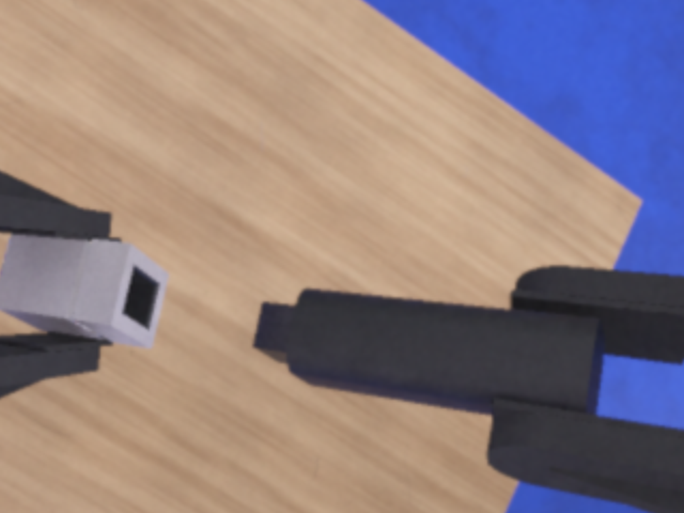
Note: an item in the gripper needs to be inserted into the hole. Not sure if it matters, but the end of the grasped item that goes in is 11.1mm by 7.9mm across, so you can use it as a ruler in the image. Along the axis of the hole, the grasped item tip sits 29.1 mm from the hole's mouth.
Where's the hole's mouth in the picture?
[141, 298]
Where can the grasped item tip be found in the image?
[268, 332]
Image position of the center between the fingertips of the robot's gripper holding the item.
[502, 368]
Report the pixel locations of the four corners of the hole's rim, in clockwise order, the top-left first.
[134, 267], [158, 285], [148, 327], [123, 311]
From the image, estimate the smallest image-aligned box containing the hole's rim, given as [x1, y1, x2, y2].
[123, 267, 158, 327]
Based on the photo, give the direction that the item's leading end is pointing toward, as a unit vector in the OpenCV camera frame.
[-0.83, -0.10, 0.54]
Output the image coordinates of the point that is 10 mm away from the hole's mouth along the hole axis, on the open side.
[189, 304]
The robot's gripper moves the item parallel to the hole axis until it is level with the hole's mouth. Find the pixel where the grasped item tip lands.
[116, 310]
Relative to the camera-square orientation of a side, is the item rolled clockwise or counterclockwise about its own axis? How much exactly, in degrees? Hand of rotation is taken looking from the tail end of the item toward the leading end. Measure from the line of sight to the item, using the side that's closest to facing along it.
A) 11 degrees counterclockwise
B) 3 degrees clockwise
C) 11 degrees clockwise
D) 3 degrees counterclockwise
C
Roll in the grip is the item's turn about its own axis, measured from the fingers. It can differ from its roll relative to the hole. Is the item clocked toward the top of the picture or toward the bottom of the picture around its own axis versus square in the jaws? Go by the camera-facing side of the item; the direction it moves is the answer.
down
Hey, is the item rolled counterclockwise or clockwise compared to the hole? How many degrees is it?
counterclockwise, 1 degree
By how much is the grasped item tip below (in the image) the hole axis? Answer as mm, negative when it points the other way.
2.9
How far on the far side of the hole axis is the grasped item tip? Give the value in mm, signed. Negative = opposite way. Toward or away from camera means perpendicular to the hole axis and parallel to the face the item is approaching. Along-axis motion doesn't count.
-9.5
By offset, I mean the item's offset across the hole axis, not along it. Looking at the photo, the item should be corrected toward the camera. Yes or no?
No
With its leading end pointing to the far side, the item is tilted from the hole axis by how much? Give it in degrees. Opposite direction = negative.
5
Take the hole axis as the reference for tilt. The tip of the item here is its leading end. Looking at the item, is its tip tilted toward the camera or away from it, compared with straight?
away
